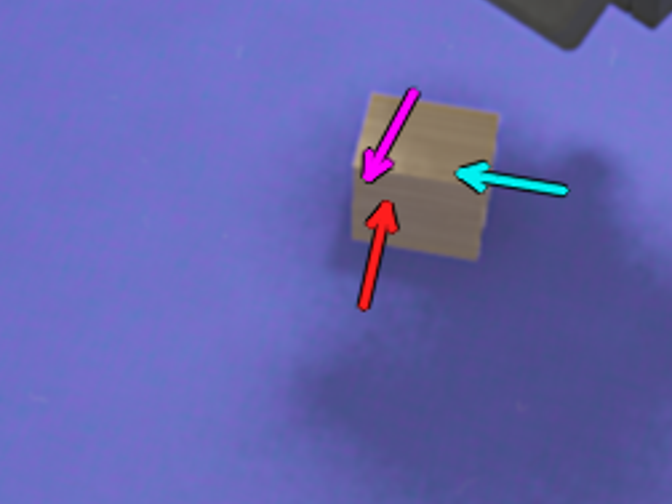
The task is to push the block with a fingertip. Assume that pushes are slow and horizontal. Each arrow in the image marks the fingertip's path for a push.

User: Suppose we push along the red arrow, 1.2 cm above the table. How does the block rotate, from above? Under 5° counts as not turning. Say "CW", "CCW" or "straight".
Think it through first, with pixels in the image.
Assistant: The push goes from [363, 306] to [386, 205].
In the image, it goes mostly up.
The center of mass is at [424, 177]. Projected to the push's height, it's at [423, 194].
The push's line passes left of the center of mass.
Pushing up, left of the center of mass, turns it clockwise.
Answer: CW
